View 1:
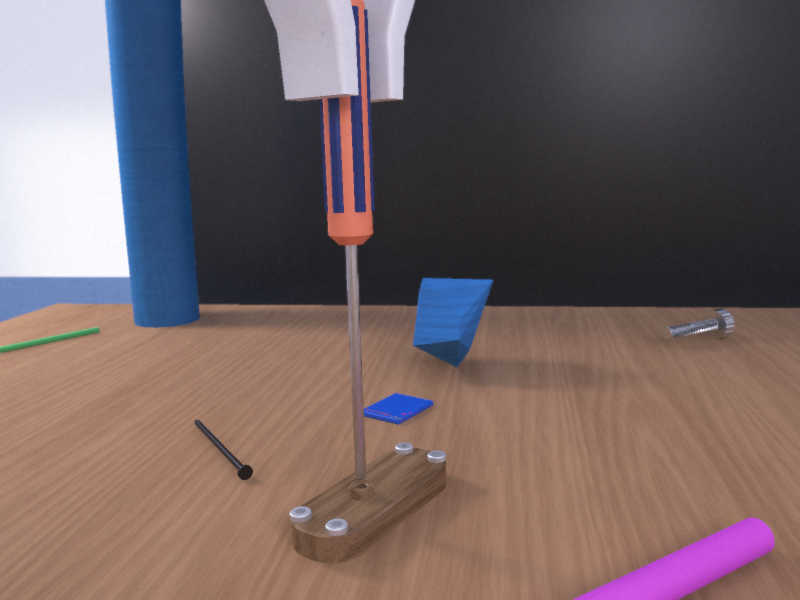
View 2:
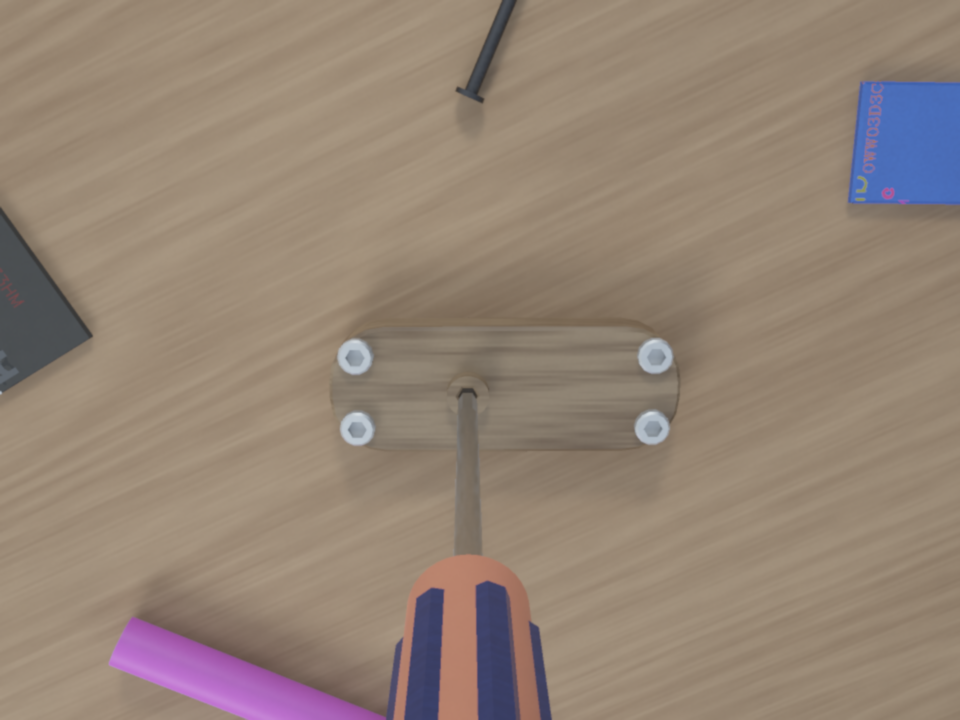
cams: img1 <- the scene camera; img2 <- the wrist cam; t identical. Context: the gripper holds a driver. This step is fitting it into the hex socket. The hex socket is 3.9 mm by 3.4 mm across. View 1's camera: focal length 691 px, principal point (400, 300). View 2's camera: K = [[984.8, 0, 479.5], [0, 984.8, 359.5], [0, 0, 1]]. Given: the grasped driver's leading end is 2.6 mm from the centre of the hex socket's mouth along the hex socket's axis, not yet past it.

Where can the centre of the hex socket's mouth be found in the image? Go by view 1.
(361, 485)
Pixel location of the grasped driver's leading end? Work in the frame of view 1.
(360, 478)
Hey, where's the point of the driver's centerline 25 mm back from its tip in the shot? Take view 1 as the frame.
(357, 406)
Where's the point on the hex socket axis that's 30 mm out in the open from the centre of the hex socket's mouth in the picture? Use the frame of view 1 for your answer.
(357, 399)
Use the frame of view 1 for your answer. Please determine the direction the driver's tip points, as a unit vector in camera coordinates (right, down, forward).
[0.03, 0.98, 0.20]
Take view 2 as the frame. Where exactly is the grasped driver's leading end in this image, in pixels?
(467, 400)
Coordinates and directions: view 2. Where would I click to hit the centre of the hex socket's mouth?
(467, 396)
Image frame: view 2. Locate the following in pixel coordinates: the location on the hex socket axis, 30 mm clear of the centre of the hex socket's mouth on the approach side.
(468, 449)
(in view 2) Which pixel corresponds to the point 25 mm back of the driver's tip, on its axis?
(467, 444)
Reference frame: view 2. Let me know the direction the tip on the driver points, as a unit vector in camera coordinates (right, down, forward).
[-0.01, -0.25, 0.97]
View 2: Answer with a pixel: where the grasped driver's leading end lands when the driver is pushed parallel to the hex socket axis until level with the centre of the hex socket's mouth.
(467, 396)
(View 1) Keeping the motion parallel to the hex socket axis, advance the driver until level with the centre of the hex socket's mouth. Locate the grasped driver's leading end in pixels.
(361, 485)
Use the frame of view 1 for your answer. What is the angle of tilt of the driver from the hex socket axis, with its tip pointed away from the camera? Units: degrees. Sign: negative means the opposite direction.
0.0
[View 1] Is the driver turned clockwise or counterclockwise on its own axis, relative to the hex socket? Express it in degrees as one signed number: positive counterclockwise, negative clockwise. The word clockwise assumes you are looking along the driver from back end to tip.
0.0
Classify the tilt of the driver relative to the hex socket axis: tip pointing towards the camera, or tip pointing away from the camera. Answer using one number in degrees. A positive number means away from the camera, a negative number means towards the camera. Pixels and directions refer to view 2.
0.0
